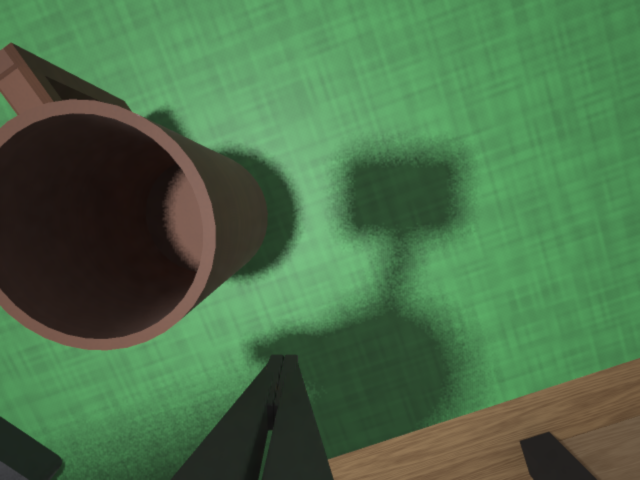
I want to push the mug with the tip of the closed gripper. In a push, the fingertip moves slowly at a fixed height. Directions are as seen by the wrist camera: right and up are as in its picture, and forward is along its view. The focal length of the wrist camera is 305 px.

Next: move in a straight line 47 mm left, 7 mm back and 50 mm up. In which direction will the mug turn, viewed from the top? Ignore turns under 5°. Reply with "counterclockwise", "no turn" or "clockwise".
clockwise
